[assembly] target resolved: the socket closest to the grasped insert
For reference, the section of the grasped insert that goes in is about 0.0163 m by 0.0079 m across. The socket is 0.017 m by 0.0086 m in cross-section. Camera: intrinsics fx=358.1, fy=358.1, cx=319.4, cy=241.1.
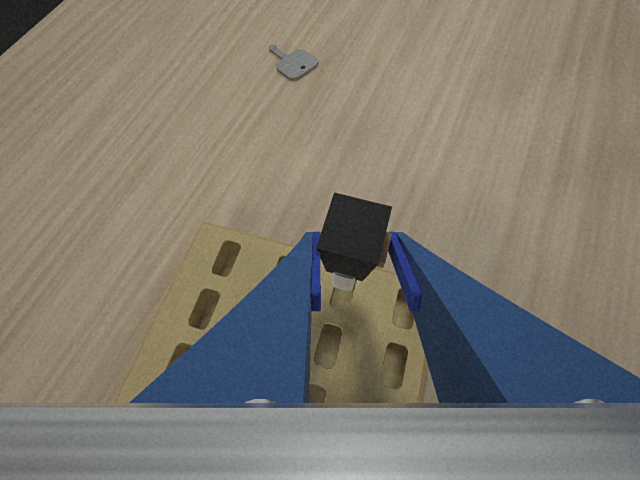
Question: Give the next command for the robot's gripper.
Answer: It's lined up and straight, so push it straight in.
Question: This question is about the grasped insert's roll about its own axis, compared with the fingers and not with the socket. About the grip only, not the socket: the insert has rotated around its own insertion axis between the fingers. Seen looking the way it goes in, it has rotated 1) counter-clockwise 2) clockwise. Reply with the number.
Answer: 2
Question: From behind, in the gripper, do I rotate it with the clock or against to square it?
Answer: against
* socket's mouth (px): [343, 290]
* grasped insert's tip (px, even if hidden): [346, 269]
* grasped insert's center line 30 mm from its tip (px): [353, 234]
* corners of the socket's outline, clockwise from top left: [338, 270], [357, 275], [348, 311], [328, 306]
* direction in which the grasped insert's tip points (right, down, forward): [0.00, 0.42, 0.91]
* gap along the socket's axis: 24.4 mm
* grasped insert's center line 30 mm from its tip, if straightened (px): [353, 233]
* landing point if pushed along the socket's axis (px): [343, 290]
